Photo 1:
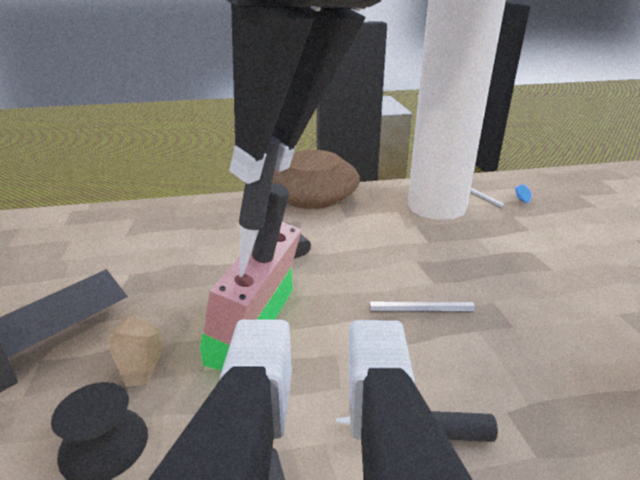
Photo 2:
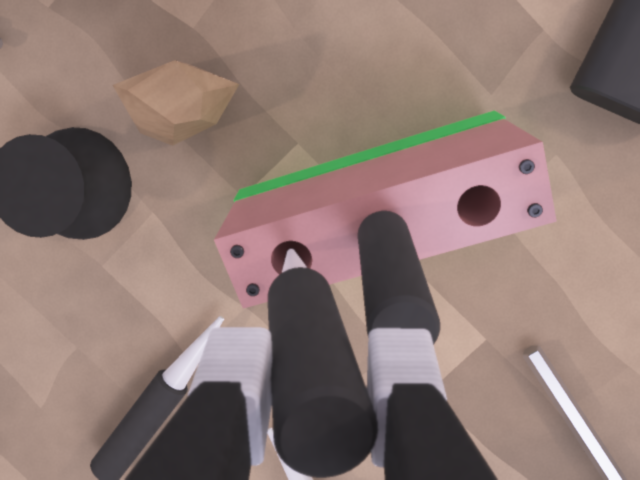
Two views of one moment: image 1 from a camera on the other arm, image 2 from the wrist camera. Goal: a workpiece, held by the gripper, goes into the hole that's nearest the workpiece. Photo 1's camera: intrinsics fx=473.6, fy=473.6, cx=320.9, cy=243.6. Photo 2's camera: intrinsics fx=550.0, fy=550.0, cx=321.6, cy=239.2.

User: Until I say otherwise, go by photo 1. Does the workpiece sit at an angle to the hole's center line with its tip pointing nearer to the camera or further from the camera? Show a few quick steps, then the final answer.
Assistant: If it were straight, the workpiece would be seen about 50° from end-on
It's seen about 60° from end-on
Its tail end leans 60 - 50 = 10° further from the camera, so its tip points nearer to the camera
Answer: nearer

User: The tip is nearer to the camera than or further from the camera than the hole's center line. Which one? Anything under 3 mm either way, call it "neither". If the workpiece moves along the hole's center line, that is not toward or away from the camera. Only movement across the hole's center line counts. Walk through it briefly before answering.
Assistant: Photo 1: tip at [240, 275], hole at [244, 280]
Photo 2: tip at [291, 252], hole at [291, 259]
Let g be the gap along the axis, d the offset away from photo 1's camera, and s the offset to the right in photo 1
s ≈ -2.5 mm
In photo 1 it looks 2.5 mm out along the axis: 0.76 g + 0.65 d = 2.5
In photo 2 it looks -2.1 mm out along the axis: 0.41 g - 0.66 d + 0.62 s = -2.1
Solving: g = 1.7 mm, d = 1.9 mm
Answer: neither
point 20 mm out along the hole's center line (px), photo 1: [249, 255]
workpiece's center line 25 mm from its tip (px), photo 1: [247, 240]
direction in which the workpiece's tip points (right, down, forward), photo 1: [-0.23, 0.88, 0.42]
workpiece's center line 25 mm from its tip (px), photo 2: [296, 281]
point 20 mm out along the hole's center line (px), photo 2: [285, 290]
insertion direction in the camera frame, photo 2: [0.02, -0.37, 0.93]
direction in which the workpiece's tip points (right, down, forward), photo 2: [-0.11, -0.27, 0.96]
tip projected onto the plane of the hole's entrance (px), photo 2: [291, 250]
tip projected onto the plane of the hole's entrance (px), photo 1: [240, 277]
